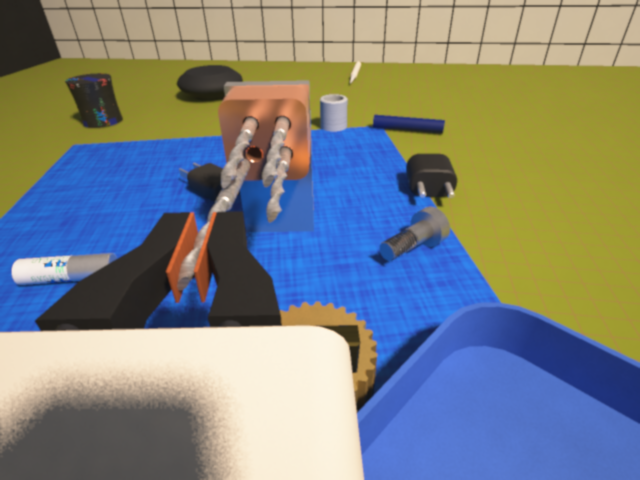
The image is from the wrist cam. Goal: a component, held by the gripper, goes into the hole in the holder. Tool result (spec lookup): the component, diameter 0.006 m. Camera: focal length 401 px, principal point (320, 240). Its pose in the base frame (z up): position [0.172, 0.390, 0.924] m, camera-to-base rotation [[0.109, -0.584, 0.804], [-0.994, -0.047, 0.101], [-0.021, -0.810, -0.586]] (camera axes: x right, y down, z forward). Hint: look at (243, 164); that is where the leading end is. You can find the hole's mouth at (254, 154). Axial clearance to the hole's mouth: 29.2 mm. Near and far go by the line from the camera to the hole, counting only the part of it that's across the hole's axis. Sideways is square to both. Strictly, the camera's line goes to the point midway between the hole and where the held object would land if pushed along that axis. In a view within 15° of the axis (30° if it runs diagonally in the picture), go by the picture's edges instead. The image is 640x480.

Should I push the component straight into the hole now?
No. Swing the component's rear end 3° to the right, pivoting on its leading end. Shift the component 3 mm to the right and 8 mm away from the viewer. Then slide it straight in.
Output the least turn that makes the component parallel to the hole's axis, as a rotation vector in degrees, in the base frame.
[0, -1, 3]
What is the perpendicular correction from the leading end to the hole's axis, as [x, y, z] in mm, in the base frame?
[0.0, 0.3, -8.1]
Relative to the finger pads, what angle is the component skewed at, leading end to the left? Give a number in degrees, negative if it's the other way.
-5
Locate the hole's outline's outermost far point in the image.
(252, 160)
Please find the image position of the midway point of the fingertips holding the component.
(206, 226)
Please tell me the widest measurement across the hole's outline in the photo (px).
16
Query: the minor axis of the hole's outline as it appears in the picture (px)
14
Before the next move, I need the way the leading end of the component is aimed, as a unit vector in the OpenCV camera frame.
[0.06, -0.57, 0.82]
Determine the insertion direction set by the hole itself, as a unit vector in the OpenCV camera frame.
[0.01, -0.59, 0.81]
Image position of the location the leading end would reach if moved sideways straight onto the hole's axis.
(245, 180)
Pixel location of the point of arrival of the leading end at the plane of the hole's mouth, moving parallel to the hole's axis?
(253, 139)
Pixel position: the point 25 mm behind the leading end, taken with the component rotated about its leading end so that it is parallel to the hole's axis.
(233, 192)
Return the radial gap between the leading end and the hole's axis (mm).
8
